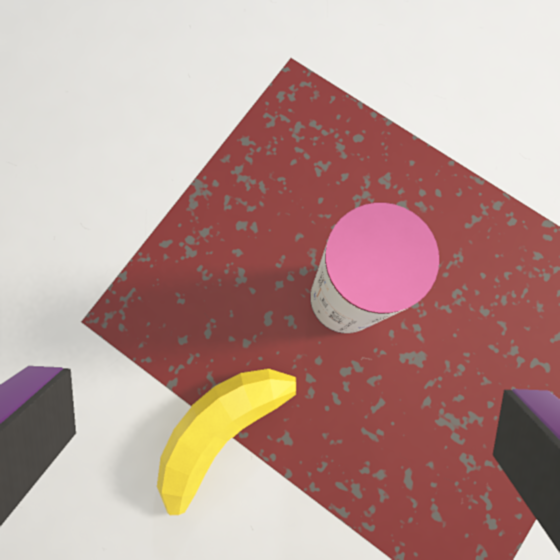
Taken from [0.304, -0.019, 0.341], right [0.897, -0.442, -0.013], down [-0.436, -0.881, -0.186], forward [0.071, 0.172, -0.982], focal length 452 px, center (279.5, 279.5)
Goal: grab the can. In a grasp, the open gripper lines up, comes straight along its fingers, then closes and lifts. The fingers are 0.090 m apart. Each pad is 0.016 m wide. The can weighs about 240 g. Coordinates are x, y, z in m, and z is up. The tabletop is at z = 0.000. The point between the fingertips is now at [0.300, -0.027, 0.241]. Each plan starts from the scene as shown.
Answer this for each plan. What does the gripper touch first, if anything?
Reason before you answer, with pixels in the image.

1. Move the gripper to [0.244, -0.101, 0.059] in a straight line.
Path of the gripper's tip: [283, 411] to [254, 543]
Height above the table: 0.241 m to 0.059 m
Nothing is in the way.
Answer: Nothing

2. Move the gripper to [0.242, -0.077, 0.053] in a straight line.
Path of the gripper's tip: [283, 411] to [234, 502]
Height above the table: 0.241 m to 0.053 m
Nothing is in the way.
Answer: Nothing

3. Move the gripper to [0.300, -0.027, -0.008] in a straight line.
Path of the gripper's tip: [283, 411] to [285, 378]
Height above the table: 0.241 m to -0.008 m
After 0.221 m, a finger hits the banana at [219, 386].
Answer: The banana

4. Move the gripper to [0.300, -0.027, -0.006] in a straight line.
Path of the gripper's tip: [283, 411] to [285, 378]
Height above the table: 0.241 m to -0.006 m
After 0.220 m, a finger hits the banana at [219, 386].
Answer: The banana

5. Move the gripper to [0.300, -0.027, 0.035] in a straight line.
Path of the gripper's tip: [283, 411] to [285, 380]
Height above the table: 0.241 m to 0.035 m
Nothing is in the way.
Answer: Nothing
